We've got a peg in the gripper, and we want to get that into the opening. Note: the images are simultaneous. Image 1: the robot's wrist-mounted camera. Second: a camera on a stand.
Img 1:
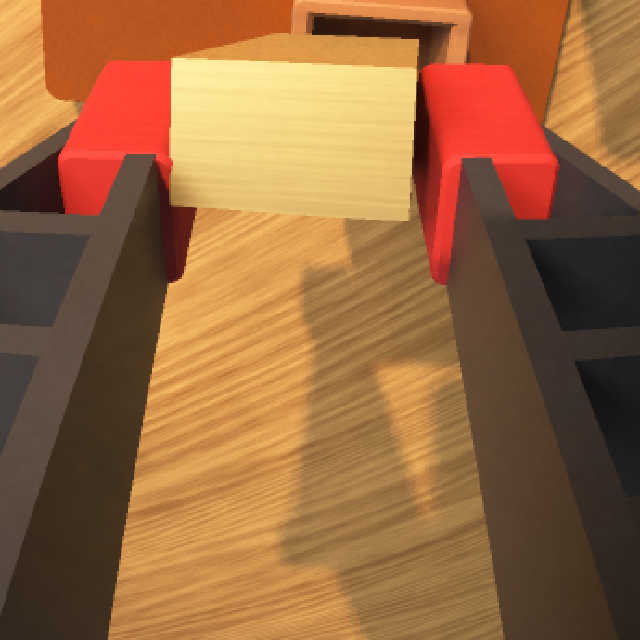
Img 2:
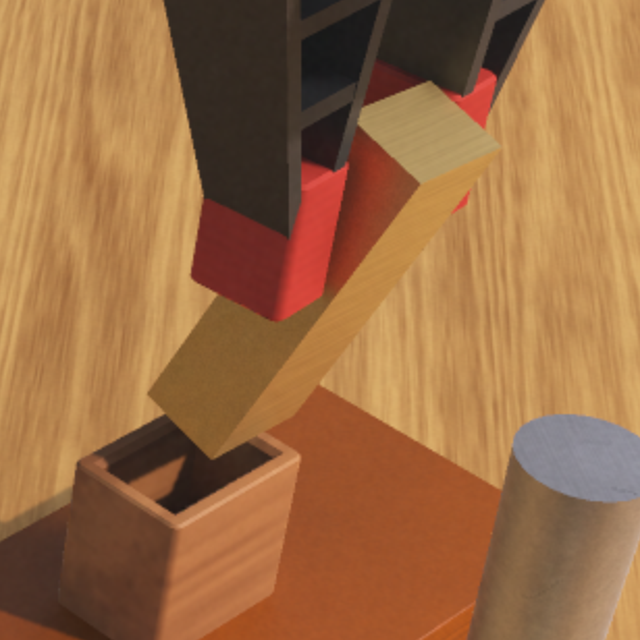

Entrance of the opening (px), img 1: [378, 63]
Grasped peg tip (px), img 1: [345, 80]
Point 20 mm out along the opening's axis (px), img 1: [389, 132]
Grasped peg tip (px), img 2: [221, 405]
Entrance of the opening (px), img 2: [189, 457]
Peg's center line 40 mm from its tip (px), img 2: [385, 185]
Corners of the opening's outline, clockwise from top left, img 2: [103, 463], [203, 408], [274, 452], [174, 509]
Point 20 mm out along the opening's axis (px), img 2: [211, 330]
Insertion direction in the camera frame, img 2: [-0.06, 0.80, 0.60]
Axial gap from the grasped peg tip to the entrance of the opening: 6.3 mm
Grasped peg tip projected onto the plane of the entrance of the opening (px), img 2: [214, 443]
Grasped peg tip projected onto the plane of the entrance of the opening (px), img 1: [344, 61]
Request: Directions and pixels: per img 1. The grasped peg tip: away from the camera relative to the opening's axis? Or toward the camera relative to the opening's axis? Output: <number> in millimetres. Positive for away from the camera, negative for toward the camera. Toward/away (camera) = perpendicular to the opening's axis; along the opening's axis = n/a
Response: -1.0
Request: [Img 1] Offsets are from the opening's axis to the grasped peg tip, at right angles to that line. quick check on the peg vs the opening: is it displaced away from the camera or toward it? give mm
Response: toward the camera, 1.0 mm
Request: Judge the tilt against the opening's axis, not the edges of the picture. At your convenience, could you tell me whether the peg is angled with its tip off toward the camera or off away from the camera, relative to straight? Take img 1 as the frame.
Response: Away
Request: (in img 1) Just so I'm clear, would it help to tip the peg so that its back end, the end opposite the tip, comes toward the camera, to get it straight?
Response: No
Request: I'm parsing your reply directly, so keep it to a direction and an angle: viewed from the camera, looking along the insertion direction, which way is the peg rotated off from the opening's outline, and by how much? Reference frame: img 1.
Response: counterclockwise 4°
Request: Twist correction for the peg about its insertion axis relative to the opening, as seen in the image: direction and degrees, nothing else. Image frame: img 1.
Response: clockwise 4°
